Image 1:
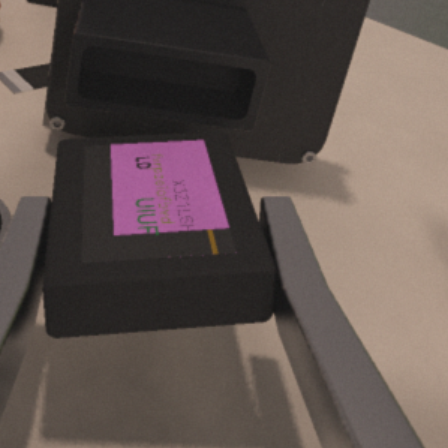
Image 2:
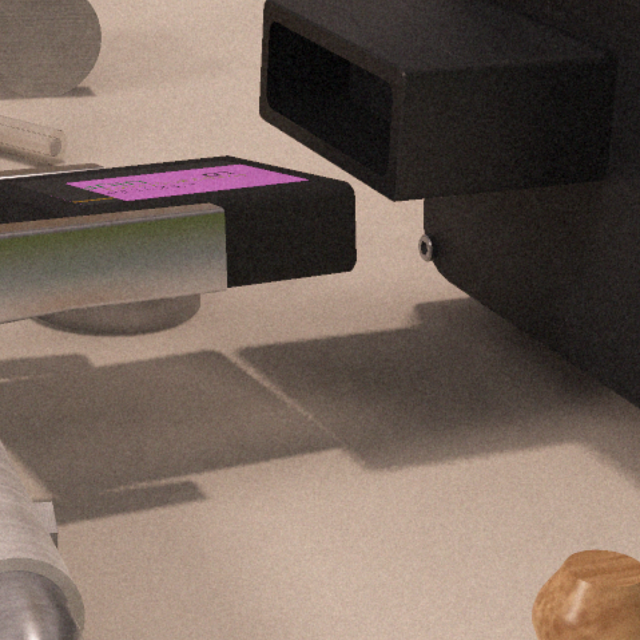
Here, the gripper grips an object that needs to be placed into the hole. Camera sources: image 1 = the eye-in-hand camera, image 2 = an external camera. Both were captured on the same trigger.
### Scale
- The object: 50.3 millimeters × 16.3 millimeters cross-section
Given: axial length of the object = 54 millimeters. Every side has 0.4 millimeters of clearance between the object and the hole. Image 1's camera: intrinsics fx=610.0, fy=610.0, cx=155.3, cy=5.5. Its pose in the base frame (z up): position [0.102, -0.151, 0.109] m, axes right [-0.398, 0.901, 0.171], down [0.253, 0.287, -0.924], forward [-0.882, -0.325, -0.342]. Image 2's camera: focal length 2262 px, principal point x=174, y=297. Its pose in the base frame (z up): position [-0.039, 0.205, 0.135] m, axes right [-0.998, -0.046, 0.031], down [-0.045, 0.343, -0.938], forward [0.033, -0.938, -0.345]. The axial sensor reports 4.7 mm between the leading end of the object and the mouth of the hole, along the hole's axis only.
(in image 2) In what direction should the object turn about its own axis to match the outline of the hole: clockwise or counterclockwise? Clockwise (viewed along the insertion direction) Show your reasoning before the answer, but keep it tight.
Across its leading end, its midline runs from x=288, y=171 to x=290, y=248
Matched to the hole, that would run from x=291, y=173 to x=287, y=247
So it's rolled about 10° counterclockwise
So: clockwise
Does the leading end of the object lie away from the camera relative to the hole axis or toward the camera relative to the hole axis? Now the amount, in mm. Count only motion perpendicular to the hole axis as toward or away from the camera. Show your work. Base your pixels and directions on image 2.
Image 2: leading end at x=289, y=210, hole at x=325, y=95
Image 1: leading end at x=143, y=157, hole at x=166, y=84
Let g be the gap along the axis, d the offset away from image 2's camera, and s the offset downward in image 2
s ≈ 20.6 mm
In image 2 it looks 8.4 mm out along the axis: 0.9 g + 0.44 d - 0.01 s = 8.4
In image 1 it looks -8.7 mm across the axis (right is positive): -1.0 d + 0.06 s = -8.7
Solving: g = 4.7 mm, d = 9.9 mm
So: 9.9 mm away
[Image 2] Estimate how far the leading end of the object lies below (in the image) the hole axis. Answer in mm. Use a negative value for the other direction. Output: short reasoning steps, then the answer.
Leading end at x=289, y=210, hole at x=325, y=95
Gap along the axis ≈ 4.7 mm
Pushed straight in, it lands at x=312, y=208
Its miss has a component of 110.9 px down in the image
Scale that way ≈ 5.38 px/mm
Offset = 110.9 / 5.38 = 20.6 mm
So: 20.6
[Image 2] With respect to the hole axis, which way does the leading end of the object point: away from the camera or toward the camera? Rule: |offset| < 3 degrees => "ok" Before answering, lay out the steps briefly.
If it were straight, the object would be seen about 65° from end-on
It's seen about 61° from end-on
Its back end leans 65 - 61 = 4° toward the camera, so its leading end points away from the camera
So: away
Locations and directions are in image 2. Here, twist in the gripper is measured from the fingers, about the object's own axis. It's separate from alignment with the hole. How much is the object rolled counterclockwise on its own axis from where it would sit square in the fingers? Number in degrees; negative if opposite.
0
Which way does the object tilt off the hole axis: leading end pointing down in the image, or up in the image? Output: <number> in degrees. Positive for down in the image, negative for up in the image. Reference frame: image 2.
-1
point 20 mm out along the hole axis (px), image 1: x=169, y=119
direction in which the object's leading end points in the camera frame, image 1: [-0.09, -0.35, 0.93]
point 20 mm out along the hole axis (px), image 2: x=226, y=103
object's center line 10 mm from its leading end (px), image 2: x=242, y=216
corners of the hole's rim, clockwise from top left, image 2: x=269, y=18, x=393, y=84, x=387, y=180, x=265, y=105
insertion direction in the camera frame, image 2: [0.92, -0.10, 0.37]
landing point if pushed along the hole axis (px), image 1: x=143, y=148
